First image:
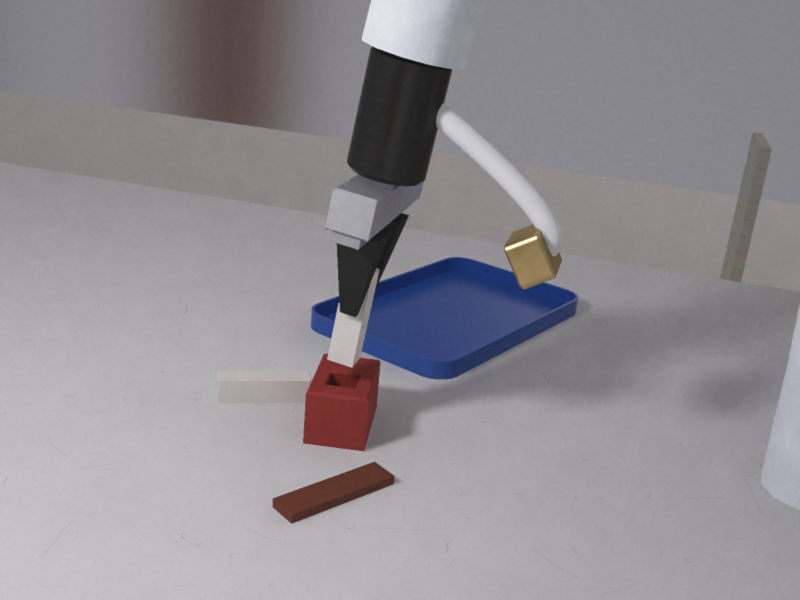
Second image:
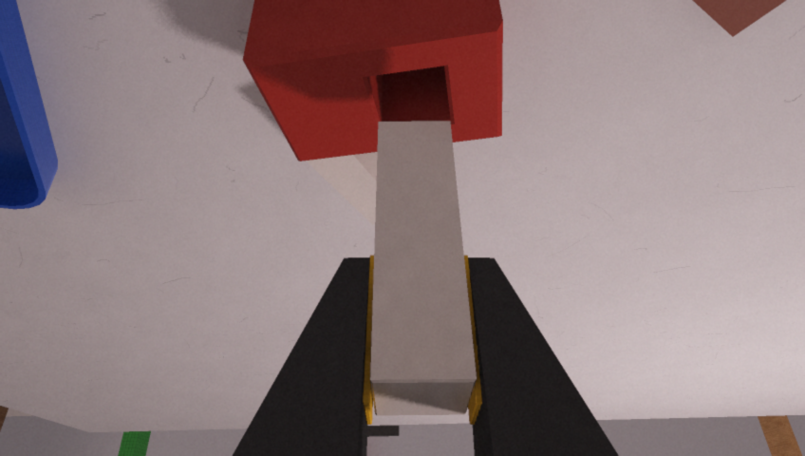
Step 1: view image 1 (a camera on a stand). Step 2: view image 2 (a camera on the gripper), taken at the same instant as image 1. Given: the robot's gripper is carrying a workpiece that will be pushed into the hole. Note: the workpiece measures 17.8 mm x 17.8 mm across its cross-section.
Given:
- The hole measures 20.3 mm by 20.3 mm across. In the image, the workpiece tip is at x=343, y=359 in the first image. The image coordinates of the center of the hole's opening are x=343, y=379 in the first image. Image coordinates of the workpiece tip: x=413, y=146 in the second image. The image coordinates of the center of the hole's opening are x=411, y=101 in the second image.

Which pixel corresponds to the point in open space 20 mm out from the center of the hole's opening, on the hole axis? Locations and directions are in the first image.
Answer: x=345, y=352
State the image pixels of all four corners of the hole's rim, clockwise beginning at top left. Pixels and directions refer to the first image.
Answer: x=331, y=371, x=360, y=374, x=355, y=387, x=326, y=384
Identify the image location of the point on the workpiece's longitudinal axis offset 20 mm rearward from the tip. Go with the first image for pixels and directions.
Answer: x=349, y=332
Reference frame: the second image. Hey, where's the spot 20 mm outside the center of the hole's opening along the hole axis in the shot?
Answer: x=413, y=159
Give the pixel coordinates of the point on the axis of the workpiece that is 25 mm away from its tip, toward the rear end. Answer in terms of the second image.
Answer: x=416, y=221
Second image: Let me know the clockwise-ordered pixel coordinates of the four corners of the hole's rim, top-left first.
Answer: x=366, y=79, x=444, y=68, x=450, y=122, x=382, y=131
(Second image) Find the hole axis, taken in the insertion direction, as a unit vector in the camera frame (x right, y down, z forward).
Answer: [-0.02, -0.86, 0.51]
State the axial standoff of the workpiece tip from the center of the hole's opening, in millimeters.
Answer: 15.3 mm
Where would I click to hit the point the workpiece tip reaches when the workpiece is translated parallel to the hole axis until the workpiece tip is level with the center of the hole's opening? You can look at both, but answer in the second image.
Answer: x=411, y=103
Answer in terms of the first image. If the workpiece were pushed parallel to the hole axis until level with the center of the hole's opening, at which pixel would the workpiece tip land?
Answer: x=342, y=379
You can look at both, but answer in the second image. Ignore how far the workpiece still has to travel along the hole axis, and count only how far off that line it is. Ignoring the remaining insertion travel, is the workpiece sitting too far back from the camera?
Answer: Yes.
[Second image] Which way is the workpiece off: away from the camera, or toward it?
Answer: away
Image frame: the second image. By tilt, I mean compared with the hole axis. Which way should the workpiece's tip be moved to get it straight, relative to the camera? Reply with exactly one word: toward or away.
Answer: toward
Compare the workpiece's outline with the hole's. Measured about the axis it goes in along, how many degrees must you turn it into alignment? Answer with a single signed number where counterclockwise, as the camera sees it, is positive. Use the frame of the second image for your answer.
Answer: +9 degrees
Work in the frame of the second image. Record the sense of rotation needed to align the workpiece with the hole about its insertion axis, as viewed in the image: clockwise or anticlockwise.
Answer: anticlockwise
